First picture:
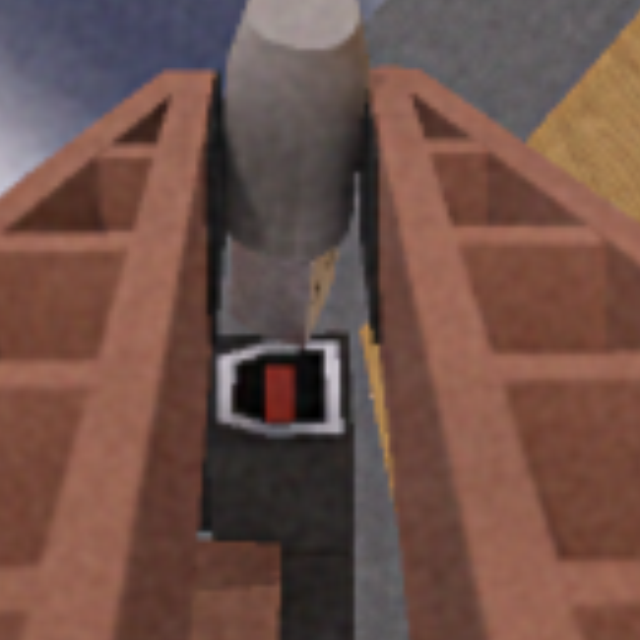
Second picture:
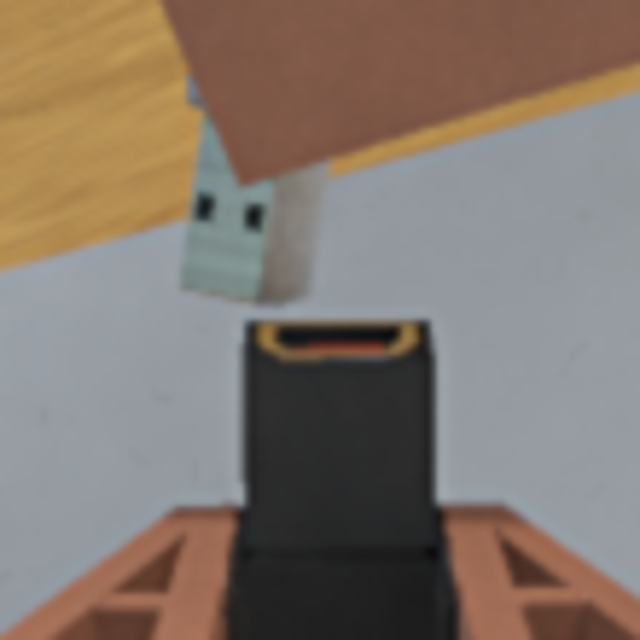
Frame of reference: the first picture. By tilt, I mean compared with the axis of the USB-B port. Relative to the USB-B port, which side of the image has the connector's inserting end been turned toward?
Left

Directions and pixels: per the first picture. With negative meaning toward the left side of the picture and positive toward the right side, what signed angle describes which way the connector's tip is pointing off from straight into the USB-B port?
-4°

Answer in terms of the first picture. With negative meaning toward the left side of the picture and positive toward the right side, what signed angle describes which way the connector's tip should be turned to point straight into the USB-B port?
+4°

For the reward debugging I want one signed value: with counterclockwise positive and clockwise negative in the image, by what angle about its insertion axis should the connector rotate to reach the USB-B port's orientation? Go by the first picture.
20°

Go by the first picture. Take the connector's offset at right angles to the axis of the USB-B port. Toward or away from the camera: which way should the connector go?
Toward the camera

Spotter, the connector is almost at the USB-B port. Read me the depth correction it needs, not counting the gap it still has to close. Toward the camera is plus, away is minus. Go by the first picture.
+6.8 mm

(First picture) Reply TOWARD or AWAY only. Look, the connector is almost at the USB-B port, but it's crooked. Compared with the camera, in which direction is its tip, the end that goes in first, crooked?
AWAY
